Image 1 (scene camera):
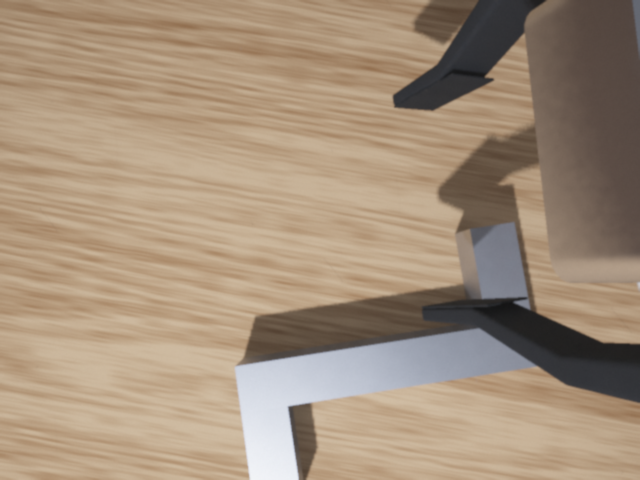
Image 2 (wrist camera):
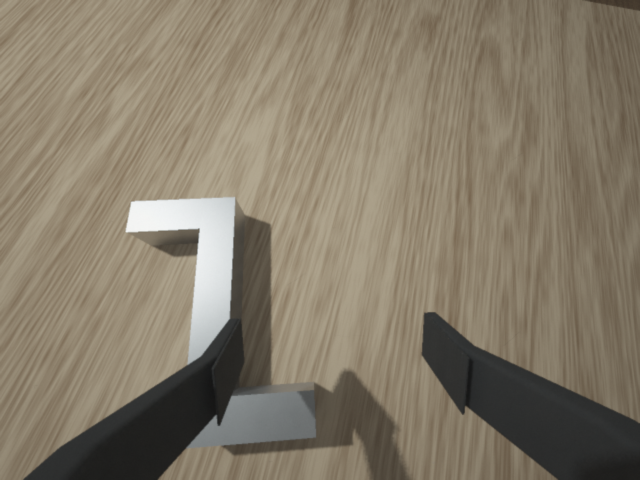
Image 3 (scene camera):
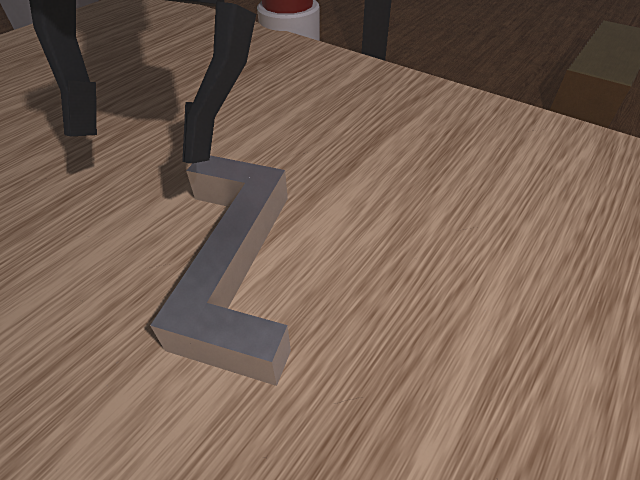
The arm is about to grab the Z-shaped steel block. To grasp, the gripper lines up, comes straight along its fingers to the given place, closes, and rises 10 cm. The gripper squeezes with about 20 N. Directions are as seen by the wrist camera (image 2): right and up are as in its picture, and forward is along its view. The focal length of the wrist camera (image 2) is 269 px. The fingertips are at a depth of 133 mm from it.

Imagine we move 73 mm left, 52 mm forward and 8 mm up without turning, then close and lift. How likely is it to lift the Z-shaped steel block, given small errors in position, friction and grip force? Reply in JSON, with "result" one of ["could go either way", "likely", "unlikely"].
{"result": "could go either way"}

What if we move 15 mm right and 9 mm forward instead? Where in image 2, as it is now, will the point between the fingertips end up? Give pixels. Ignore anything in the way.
(362, 331)

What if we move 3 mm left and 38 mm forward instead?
(325, 315)
